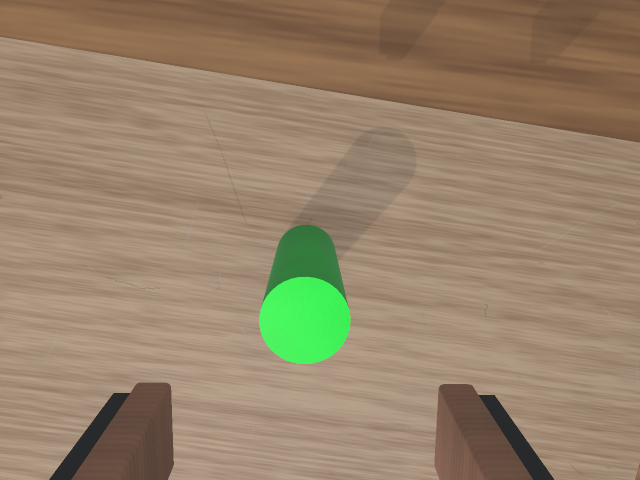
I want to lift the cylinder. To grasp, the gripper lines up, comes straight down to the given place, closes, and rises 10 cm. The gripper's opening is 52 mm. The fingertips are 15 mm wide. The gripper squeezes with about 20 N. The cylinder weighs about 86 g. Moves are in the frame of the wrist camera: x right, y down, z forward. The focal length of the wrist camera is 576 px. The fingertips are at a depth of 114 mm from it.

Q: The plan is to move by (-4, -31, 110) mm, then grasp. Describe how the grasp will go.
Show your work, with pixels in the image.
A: Open fingertips: (236, 255) and (369, 256)
Their height above the table: 92 mm
Way in: clear.
The fingers overlap it by 23 mm from their tips.
They meet a corner or a slope.
That's too steep for friction to hold.
Answer: It slips out as the fingers close.

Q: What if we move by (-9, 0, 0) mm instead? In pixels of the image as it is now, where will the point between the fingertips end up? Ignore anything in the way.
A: (257, 425)

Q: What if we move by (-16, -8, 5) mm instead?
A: (229, 379)
